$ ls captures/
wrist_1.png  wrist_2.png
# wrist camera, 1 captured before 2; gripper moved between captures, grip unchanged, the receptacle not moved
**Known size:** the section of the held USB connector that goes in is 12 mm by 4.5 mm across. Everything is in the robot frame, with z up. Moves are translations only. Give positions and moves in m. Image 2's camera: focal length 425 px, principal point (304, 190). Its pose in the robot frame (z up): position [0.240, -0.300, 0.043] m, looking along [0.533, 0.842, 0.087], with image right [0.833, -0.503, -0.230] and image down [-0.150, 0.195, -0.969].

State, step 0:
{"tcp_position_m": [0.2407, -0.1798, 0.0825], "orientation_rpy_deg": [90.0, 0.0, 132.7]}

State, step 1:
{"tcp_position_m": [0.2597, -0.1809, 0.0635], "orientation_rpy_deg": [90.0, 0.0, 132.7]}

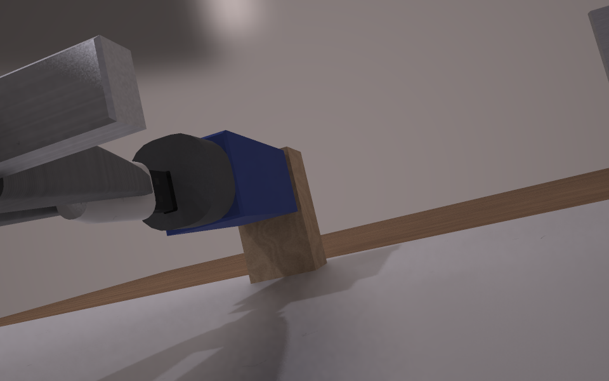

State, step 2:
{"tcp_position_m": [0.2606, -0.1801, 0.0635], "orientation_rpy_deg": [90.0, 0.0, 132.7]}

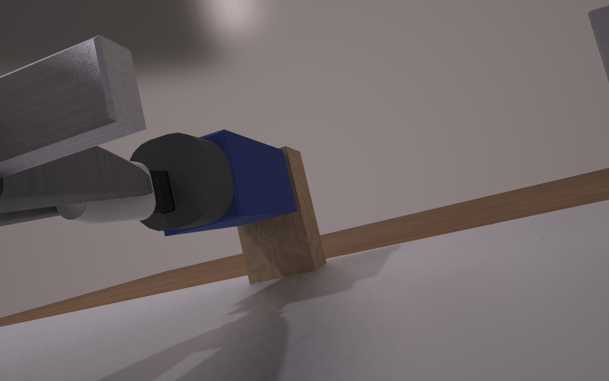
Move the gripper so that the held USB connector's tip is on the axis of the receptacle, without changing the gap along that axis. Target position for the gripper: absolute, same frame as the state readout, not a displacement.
[0.2607, -0.1802, 0.0635]
